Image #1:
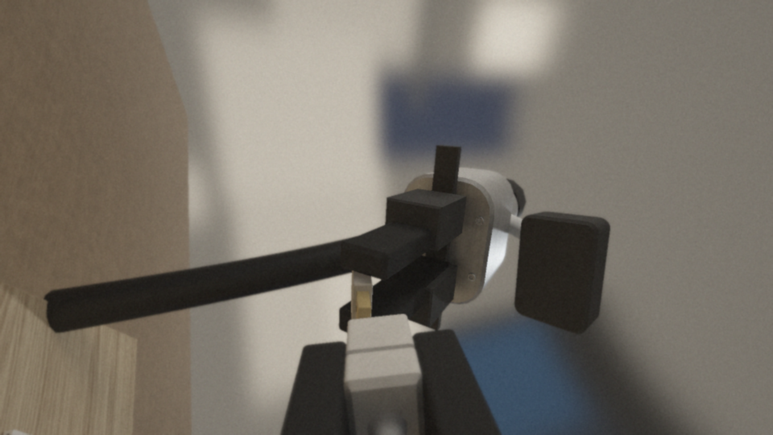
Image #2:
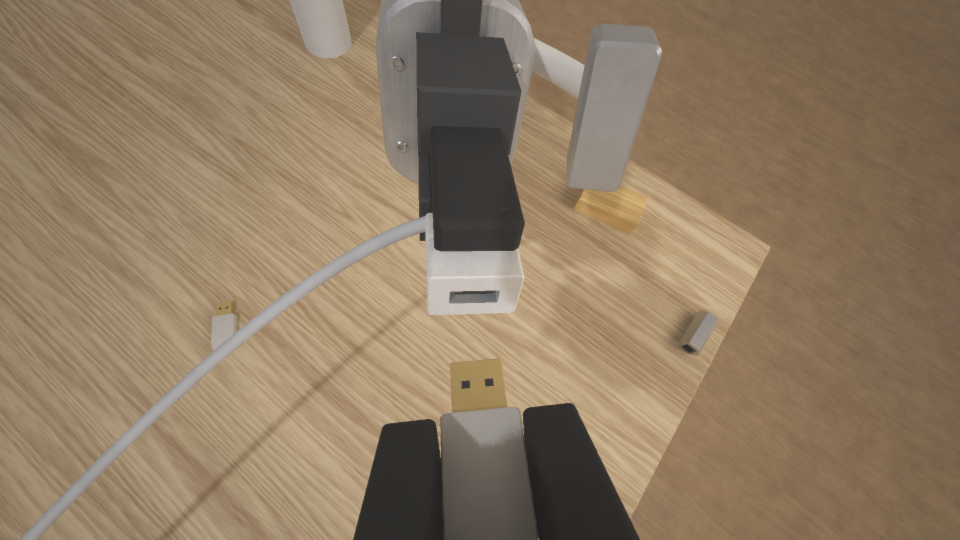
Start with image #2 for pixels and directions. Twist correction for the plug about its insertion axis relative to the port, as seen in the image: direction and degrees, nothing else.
clockwise 8°
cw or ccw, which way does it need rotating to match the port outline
cw
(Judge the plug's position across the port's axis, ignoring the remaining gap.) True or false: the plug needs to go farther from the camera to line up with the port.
False
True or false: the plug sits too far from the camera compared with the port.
True
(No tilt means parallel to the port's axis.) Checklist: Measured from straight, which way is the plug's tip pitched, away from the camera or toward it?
The tip is pitched 2° toward the camera.
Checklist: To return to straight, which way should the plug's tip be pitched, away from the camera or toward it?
The tip should be pitched 2° away from the camera.
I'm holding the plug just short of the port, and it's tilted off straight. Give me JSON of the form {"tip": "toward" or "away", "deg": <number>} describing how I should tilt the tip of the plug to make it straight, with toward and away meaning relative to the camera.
{"tip": "away", "deg": 2}
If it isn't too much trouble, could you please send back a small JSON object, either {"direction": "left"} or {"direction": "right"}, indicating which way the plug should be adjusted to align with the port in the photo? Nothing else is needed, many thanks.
{"direction": "right"}
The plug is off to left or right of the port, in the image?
Left
